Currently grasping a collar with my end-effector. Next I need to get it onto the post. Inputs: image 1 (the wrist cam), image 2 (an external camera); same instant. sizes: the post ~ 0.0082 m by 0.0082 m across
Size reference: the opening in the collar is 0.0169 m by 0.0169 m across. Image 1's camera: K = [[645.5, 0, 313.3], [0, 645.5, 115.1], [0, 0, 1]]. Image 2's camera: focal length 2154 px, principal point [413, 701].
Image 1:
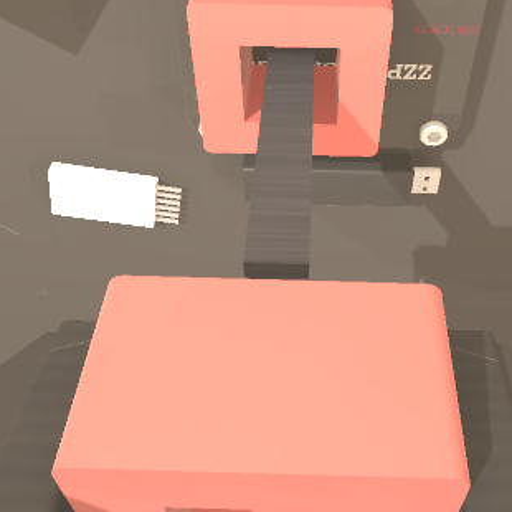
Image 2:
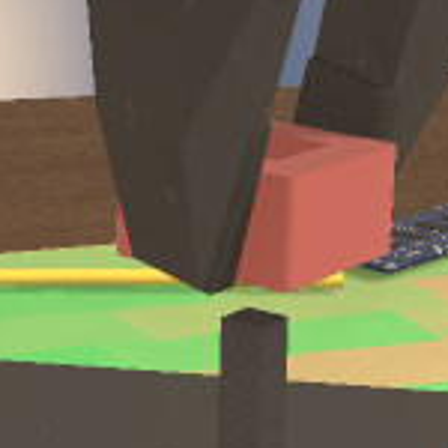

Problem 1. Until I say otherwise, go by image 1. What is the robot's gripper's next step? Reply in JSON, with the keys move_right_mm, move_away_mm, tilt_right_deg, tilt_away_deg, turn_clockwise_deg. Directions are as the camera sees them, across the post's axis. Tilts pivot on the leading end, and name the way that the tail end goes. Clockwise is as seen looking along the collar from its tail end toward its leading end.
{"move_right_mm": -0.8, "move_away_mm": 0.2, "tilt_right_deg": 0, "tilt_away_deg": 0, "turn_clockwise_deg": 0}
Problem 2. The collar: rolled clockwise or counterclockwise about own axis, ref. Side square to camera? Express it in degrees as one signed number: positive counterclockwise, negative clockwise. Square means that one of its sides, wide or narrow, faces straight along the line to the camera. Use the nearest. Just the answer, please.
3
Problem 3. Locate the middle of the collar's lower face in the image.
[277, 362]
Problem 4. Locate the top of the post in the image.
[276, 282]
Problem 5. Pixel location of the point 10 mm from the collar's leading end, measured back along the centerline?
[272, 454]
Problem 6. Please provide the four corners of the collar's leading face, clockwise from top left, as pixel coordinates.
[107, 272], [443, 282], [405, 429], [154, 422]
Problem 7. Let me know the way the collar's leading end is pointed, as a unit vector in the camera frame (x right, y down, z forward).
[0.02, -0.66, 0.76]
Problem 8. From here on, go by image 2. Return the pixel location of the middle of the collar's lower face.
[255, 253]
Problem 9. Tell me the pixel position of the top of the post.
[254, 316]
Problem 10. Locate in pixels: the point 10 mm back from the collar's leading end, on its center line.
[257, 192]
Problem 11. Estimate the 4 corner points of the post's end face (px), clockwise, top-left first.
[220, 317], [247, 306], [288, 316], [262, 327]
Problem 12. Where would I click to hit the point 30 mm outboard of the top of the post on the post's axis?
[261, 133]
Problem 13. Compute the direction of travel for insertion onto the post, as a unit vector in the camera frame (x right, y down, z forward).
[-0.07, 0.89, 0.45]
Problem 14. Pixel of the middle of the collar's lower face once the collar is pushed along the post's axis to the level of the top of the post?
[253, 318]
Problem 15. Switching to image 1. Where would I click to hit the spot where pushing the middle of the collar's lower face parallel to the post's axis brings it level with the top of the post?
[282, 282]
